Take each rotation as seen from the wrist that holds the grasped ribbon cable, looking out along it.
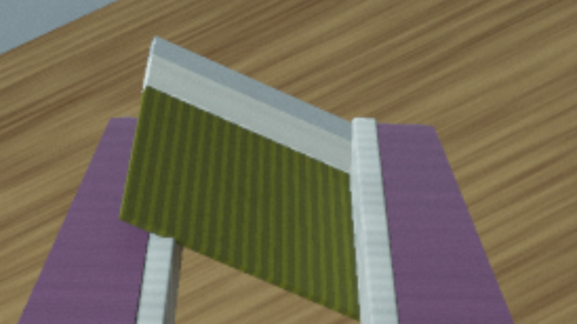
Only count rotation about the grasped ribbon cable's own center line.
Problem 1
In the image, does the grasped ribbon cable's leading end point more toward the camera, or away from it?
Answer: Away
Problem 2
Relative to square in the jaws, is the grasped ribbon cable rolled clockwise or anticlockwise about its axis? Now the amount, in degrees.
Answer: Clockwise, 25°
